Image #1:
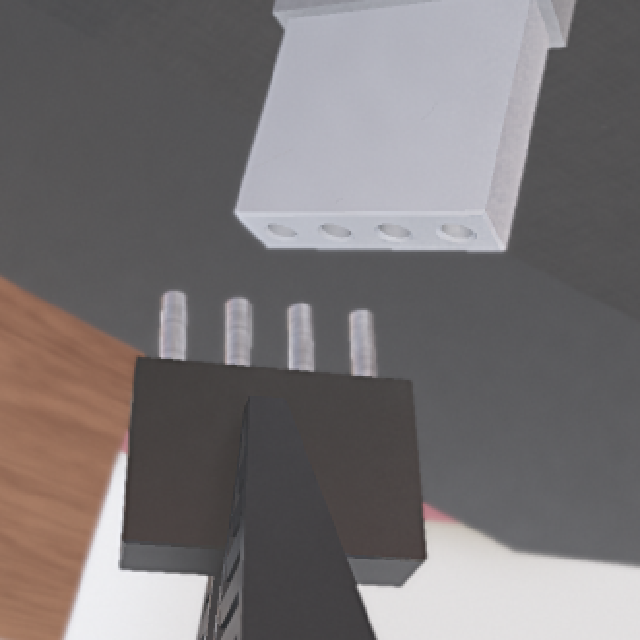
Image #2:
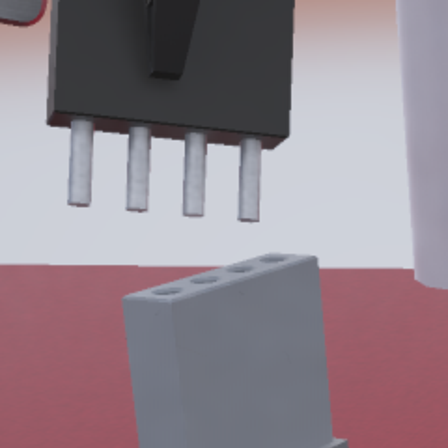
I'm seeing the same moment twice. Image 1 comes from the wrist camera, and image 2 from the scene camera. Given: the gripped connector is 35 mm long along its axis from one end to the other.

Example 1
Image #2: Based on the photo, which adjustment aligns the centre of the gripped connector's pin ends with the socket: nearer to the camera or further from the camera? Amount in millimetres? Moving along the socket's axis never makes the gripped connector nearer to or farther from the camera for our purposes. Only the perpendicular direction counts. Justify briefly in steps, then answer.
Image #2: leading end at (165, 212), socket at (223, 274)
Image #1: leading end at (269, 307), socket at (364, 233)
Let g be the gap along the axis, d the offset away from image #2's camera, and s the offset to the right in image #2
s ≈ -7.4 mm
In image #2 it looks 9.3 mm out along the axis: 0.98 g + 0.18 d = 9.3
In image #1 it looks 11.7 mm out along the axis: 0.91 g - 0.4 d + 0.14 s = 11.7
Solving: g = 10.8 mm, d = -7.2 mm
So: further, 7.2 mm
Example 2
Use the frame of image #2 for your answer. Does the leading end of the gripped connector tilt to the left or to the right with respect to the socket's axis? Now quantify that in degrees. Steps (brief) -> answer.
Leading end at (165, 212)
10 mm back along its center line: (167, 142)
If it were straight, that would be at (157, 141)
The difference has a component of 10.2 px to the right
At about 7.19 px/mm, that's 10.2 / 7.19 = 1.4 mm
Its back end leans asin(1.4 / 10) = 8° that way, so its leading end points to the left
So: left, 8°
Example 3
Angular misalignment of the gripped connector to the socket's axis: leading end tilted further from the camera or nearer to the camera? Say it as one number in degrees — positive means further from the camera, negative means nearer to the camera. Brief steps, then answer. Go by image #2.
If it were straight, the gripped connector would be seen about 82° from end-on
It's seen about 100° from end-on
Its back end leans 100 - 82 = 18° further from the camera, so its leading end points nearer to the camera
So: -18
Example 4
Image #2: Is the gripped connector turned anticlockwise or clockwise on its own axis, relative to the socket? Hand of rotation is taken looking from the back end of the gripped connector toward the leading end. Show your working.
Across its leading end, its midline runs from (69, 204) to (257, 221)
Matched to the socket, that would run from (96, 195) to (227, 228)
So it's rolled about 36° clockwise
So: clockwise
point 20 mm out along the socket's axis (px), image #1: (327, 383)
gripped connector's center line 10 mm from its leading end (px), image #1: (269, 375)
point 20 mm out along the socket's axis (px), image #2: (210, 137)
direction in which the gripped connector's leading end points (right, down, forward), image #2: [-0.03, 1.00, -0.04]
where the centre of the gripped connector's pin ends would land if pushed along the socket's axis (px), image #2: (173, 288)
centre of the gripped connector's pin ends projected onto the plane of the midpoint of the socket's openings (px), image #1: (290, 230)
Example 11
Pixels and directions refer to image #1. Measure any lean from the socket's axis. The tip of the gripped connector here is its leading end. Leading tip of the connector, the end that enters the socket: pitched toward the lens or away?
Away
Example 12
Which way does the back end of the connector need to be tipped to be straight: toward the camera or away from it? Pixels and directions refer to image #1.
The back end needs to be tipped away from the camera.
